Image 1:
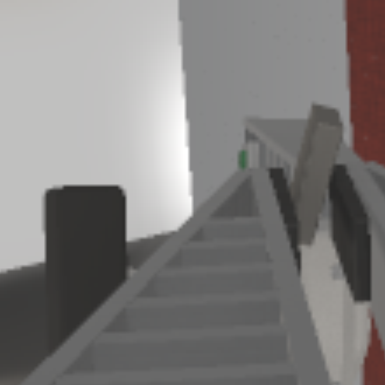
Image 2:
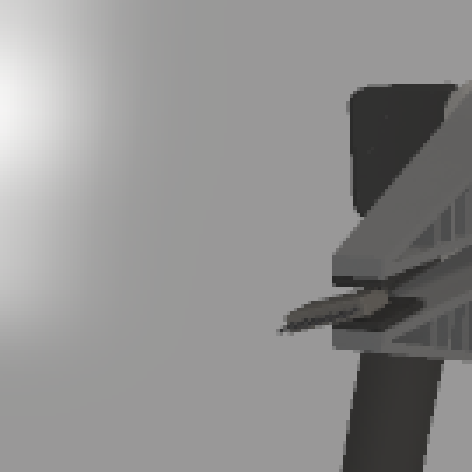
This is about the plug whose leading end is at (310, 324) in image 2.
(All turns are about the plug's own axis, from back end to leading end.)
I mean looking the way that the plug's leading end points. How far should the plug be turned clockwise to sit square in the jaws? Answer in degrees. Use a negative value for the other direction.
-17
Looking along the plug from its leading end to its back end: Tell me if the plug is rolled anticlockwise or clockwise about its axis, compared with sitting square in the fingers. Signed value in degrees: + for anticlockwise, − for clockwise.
+17
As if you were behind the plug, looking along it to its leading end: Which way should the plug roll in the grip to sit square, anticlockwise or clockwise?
Anticlockwise
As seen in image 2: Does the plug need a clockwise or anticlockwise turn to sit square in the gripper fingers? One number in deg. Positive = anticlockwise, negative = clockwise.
-17
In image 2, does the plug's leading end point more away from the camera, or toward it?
Toward
